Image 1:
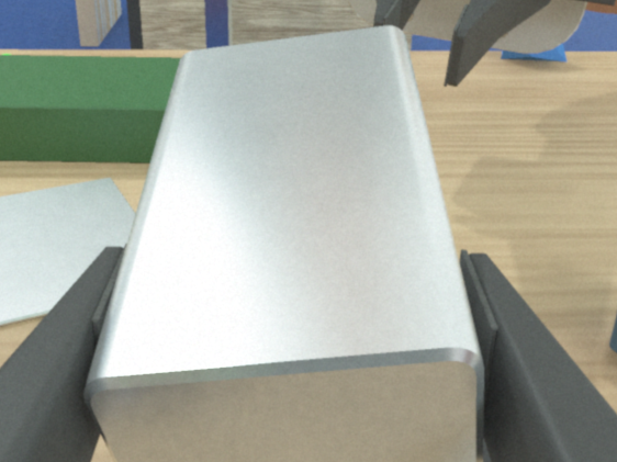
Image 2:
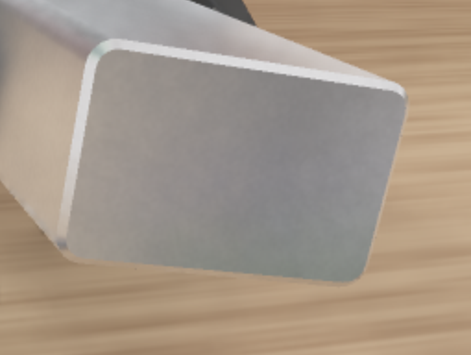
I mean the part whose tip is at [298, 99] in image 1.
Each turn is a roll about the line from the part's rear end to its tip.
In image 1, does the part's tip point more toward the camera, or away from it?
Away

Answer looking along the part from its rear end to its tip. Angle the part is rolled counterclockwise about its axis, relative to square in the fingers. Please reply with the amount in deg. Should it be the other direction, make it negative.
8.8

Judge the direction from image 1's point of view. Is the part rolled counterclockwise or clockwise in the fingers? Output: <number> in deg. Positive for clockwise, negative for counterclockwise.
-8.8

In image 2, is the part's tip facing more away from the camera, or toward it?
Toward

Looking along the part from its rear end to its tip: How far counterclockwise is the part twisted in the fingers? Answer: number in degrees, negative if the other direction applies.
8.8
